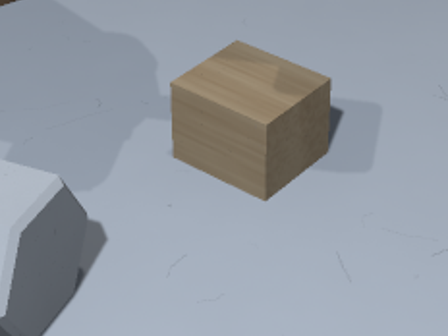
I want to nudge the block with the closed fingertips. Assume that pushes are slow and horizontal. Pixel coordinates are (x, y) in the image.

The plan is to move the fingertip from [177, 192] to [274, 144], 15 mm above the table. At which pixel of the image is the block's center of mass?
[250, 118]

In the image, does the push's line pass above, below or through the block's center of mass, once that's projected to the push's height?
Below it

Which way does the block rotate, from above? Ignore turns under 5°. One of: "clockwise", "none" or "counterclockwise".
counterclockwise
